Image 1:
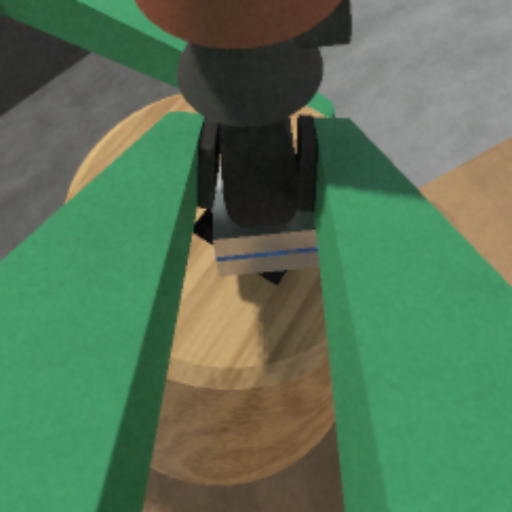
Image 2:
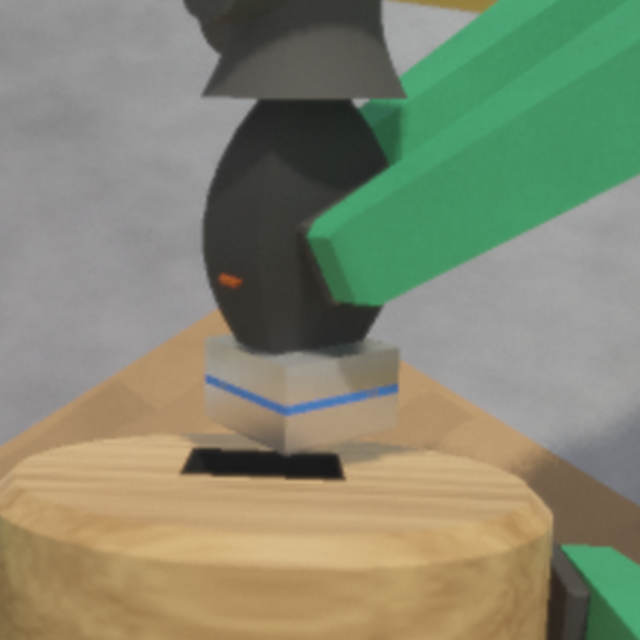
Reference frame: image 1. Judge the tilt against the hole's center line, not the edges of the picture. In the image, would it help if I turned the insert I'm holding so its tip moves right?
No
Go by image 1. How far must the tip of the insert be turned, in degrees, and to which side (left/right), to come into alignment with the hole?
8 degrees, left
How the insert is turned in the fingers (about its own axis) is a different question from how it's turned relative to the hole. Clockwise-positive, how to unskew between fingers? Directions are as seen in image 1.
+6°
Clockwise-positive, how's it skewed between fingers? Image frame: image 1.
-6°
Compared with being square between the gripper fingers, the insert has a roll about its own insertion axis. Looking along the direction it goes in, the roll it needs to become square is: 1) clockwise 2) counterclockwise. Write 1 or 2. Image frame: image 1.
1
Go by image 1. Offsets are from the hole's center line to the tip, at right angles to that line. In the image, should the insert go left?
Yes
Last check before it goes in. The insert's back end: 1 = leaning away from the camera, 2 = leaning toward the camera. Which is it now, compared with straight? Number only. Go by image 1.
1
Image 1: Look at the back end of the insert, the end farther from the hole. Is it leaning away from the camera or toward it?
Away
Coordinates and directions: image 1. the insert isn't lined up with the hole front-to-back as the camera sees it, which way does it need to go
back, away from the camera
